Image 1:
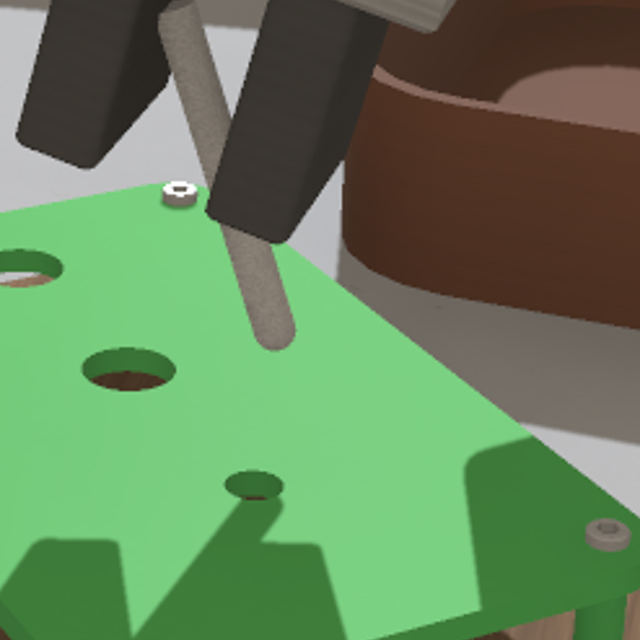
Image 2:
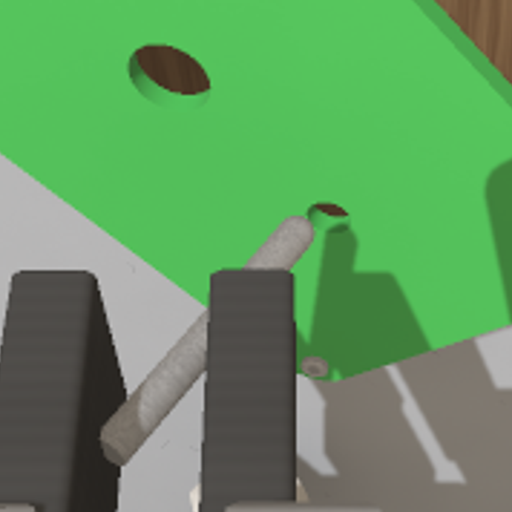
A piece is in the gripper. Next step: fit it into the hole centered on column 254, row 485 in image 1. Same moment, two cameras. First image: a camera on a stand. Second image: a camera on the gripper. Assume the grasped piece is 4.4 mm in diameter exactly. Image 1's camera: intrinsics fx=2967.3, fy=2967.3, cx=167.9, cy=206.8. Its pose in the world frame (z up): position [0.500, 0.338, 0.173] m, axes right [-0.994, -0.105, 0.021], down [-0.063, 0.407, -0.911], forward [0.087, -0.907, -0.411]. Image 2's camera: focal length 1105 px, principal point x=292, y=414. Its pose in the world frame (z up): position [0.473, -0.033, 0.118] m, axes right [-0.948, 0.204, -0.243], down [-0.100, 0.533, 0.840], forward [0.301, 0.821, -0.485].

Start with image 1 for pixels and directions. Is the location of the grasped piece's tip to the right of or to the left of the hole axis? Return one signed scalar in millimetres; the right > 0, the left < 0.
2.2
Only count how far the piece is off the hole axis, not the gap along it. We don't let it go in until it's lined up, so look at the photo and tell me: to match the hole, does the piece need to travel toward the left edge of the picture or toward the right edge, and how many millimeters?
Toward the left edge, 2.2 mm
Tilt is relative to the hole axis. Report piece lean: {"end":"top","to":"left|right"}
{"end":"top","to":"left"}
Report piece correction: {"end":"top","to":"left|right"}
{"end":"top","to":"right"}
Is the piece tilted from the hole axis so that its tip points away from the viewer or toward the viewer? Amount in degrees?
6 deg toward
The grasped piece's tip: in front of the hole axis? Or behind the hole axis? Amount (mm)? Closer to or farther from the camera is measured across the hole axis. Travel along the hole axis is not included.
10.7 mm behind
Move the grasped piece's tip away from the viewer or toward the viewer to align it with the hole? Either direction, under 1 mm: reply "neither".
toward
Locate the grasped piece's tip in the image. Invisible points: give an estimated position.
x=280, y=348
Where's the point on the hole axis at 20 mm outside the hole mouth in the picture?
x=261, y=309
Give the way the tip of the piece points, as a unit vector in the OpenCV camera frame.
[0.29, 0.91, 0.28]
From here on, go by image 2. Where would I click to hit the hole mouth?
x=329, y=218
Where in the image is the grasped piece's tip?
x=306, y=222
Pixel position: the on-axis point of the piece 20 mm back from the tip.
x=209, y=335
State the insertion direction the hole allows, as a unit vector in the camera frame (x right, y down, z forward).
[0.24, -0.84, 0.49]
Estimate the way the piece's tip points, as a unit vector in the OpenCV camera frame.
[0.55, -0.71, 0.43]
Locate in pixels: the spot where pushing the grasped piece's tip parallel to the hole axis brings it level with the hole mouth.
x=325, y=160
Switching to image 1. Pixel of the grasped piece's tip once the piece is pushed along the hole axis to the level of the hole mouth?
x=277, y=435
